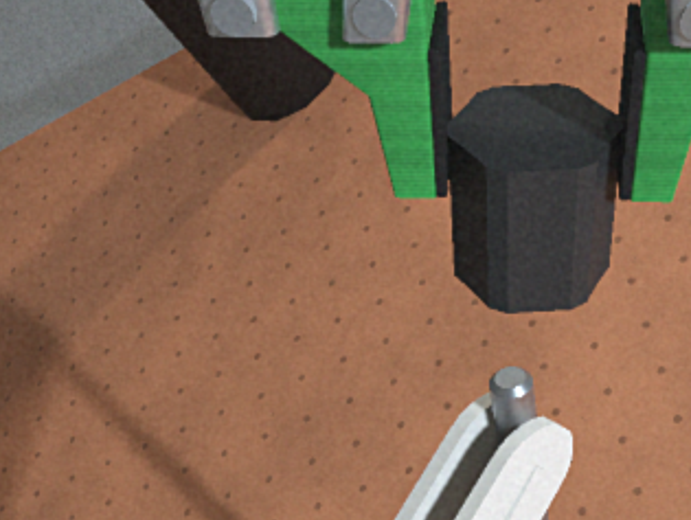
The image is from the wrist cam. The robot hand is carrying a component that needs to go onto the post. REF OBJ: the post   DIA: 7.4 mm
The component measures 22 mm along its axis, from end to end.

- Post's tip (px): [510, 377]
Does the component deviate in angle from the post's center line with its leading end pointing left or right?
Left
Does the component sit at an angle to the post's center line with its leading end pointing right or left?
Left
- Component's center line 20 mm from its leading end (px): [534, 138]
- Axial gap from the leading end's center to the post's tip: 29.0 mm
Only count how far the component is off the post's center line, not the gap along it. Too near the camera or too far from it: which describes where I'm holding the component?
Too near the camera.
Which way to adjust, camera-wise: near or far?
Far.
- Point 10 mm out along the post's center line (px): [504, 333]
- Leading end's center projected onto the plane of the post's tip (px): [545, 408]
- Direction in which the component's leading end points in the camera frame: [0.01, 0.67, 0.74]
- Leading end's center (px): [531, 266]
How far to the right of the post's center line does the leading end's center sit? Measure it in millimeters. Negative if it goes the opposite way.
5.1
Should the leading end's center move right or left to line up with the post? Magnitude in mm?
Left, 5.1 mm
